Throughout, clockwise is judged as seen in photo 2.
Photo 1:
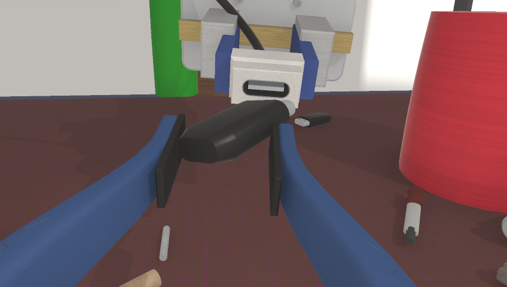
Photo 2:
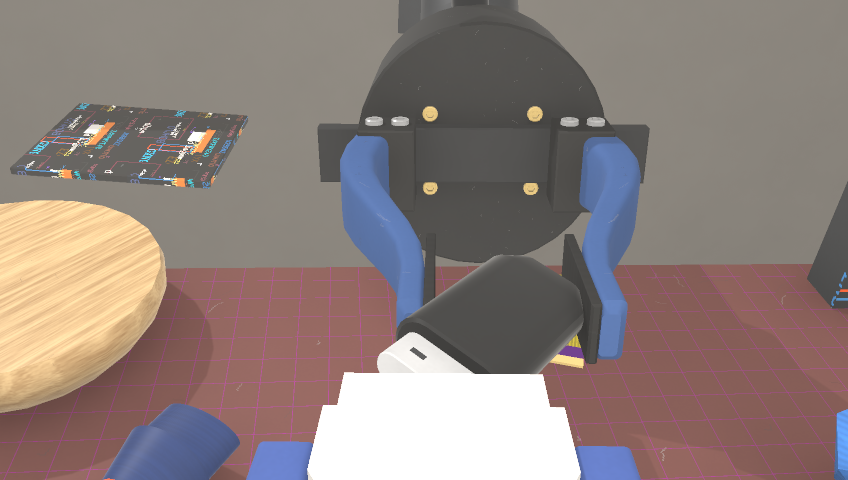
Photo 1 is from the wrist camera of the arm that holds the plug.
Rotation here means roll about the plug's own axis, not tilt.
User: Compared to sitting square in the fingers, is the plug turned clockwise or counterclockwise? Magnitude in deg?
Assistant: 18° clockwise
